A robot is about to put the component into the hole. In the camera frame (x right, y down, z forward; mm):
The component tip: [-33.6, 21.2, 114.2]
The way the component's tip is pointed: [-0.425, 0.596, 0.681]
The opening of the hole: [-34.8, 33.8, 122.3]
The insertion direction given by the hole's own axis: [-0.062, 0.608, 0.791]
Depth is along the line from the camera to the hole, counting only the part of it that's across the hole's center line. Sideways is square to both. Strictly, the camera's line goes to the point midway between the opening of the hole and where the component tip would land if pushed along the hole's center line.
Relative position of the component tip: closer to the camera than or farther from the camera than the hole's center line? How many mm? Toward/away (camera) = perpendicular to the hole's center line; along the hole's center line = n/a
farther, 4.2 mm
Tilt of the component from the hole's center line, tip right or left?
left
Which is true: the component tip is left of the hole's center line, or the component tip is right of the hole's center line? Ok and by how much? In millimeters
right, 2.6 mm
